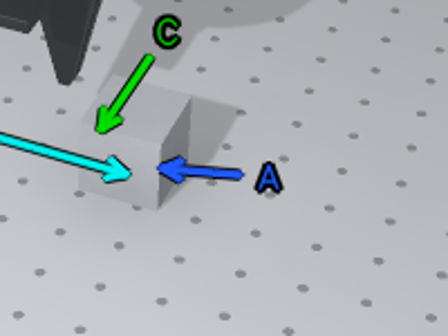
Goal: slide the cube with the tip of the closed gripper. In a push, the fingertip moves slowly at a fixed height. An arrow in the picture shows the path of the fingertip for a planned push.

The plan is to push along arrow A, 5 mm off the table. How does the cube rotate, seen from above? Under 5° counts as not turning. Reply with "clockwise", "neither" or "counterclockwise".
neither

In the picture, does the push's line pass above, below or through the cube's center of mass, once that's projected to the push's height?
Through it

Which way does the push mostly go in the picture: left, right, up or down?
left
